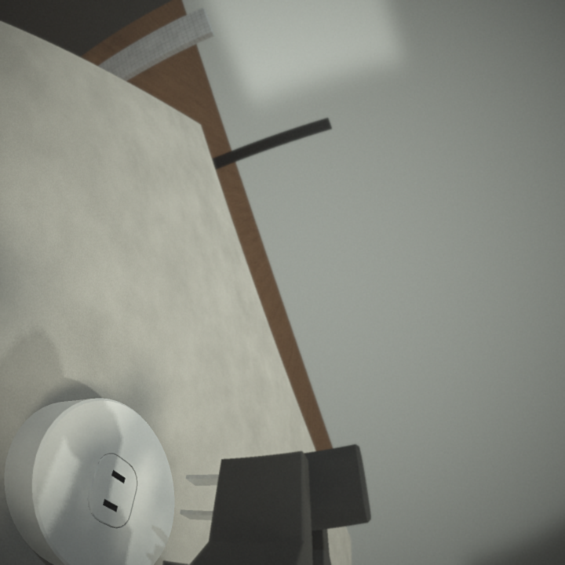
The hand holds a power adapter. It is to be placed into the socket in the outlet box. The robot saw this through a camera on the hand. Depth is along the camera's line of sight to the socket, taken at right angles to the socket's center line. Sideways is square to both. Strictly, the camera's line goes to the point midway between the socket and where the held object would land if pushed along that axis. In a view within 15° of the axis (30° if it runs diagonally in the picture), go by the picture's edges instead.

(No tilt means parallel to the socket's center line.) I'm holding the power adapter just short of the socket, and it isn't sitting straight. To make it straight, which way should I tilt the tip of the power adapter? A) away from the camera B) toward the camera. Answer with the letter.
A
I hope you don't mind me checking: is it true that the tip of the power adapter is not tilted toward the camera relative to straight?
No
